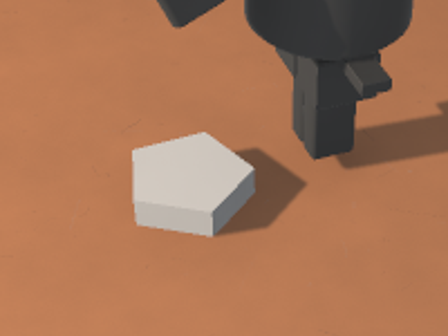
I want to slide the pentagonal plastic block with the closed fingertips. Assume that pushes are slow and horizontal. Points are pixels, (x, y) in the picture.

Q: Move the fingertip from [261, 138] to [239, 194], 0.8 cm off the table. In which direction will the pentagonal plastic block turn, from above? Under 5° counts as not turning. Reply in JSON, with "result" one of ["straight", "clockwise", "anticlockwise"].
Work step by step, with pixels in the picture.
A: In the picture, it goes mostly down.
The center of mass is at [188, 184].
The push's line passes right of the center of mass.
Pushing down, right of the center of mass, turns it clockwise.
Answer: {"result": "clockwise"}
